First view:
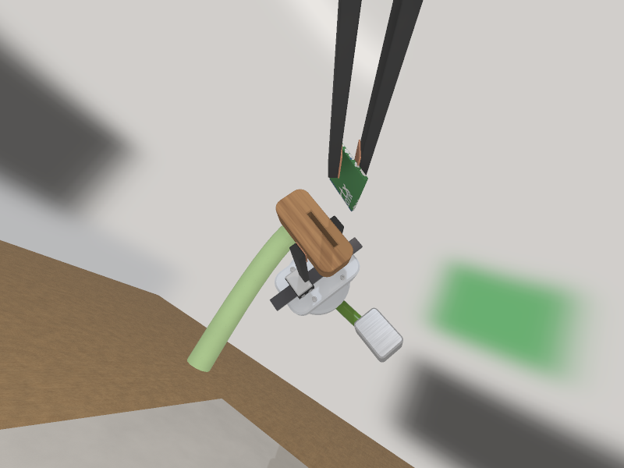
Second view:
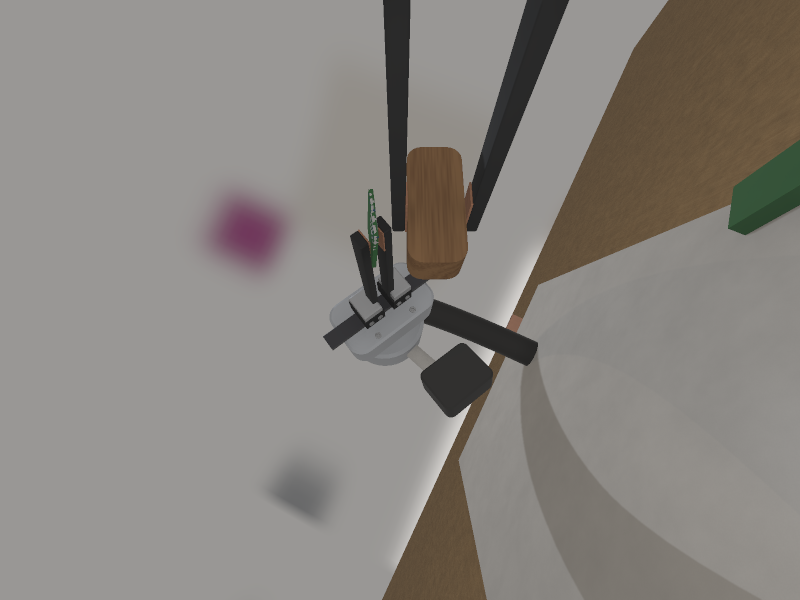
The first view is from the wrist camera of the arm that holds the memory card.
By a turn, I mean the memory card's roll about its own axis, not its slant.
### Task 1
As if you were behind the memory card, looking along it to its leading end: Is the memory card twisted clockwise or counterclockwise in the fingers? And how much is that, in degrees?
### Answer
31° counterclockwise
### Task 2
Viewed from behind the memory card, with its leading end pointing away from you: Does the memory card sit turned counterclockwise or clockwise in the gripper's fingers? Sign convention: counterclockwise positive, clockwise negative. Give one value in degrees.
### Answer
31
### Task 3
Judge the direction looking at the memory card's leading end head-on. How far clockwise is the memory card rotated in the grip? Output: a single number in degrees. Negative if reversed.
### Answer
31
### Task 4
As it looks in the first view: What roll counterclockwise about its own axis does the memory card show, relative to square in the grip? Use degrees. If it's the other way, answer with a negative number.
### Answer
31
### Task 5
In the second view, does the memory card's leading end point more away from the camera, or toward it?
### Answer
Toward
